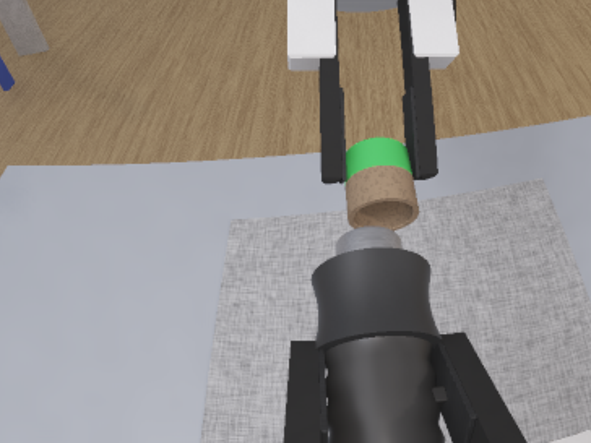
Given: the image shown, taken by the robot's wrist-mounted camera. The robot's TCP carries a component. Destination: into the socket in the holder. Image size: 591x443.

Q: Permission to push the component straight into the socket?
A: No. Tilt the component's rear end 7° away from the camera, pivoting on its tip. Move the component 5 mm right and 12 mm away from the camera. Then push it straight in.
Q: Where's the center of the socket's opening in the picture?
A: x=383, y=216
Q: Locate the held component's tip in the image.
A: x=368, y=244
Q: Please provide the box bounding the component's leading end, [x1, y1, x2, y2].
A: [336, 226, 399, 260]
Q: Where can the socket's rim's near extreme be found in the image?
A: x=382, y=202
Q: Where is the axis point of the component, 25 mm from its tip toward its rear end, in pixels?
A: x=375, y=327
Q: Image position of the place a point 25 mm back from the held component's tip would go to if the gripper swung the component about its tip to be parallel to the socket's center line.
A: x=377, y=331
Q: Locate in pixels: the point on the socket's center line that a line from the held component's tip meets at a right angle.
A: x=389, y=259
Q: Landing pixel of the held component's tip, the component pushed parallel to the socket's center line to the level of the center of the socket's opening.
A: x=363, y=199
